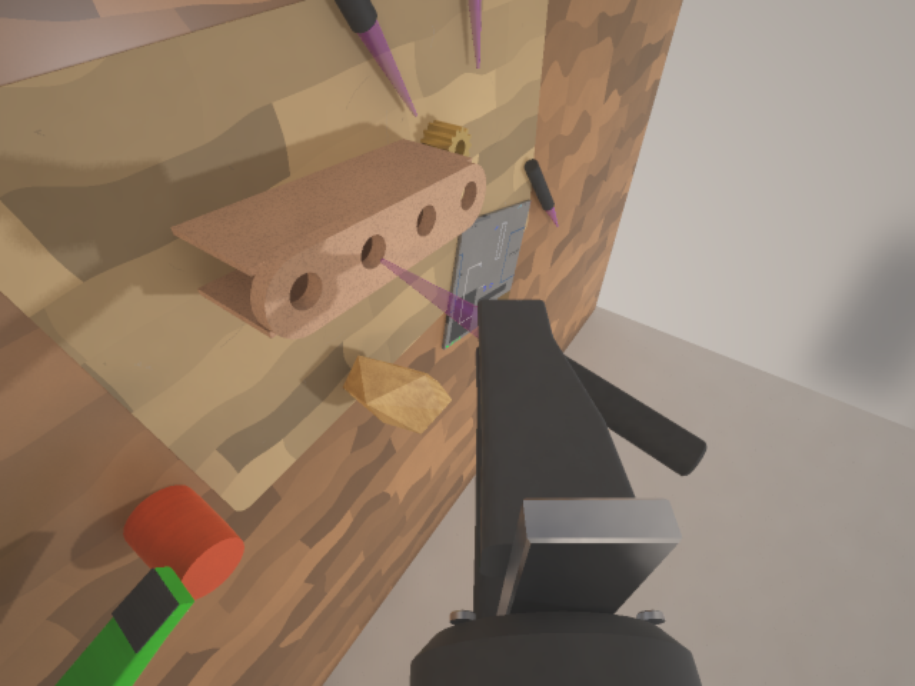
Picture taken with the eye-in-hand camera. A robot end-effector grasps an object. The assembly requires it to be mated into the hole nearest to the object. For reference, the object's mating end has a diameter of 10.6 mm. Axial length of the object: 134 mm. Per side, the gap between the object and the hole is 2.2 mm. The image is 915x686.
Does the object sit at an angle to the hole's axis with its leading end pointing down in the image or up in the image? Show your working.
Leading end at [381, 260]
50 mm back along its center line: [478, 321]
If it were straight, that would be at [484, 305]
The difference has a component of 17.8 px down in the image
At about 2.72 px/mm, that's 17.8 / 2.72 = 6.5 mm
Its rear end leans asin(6.5 / 50) = 7° that way, so its leading end points up in the image
Answer: Up
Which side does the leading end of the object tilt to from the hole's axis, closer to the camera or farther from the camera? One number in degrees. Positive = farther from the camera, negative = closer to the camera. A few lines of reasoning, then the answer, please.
If it were straight, the object would be seen about 53° from end-on
It's seen about 56° from end-on
Its rear end leans 56 - 53 = 3° farther from the camera, so its leading end points closer to the camera
Answer: -3
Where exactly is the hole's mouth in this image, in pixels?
[373, 252]
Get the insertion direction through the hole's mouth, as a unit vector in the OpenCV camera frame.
[-0.82, -0.40, 0.41]
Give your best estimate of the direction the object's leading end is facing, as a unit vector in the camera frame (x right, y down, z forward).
[-0.78, -0.52, 0.35]
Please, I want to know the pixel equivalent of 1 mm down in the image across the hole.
2.4
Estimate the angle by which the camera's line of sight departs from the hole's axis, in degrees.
52°
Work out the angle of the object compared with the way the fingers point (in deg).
52°
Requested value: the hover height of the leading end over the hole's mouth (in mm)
4.8 mm
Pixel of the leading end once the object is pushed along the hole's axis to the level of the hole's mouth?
[373, 256]
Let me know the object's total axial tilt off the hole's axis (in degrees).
8°
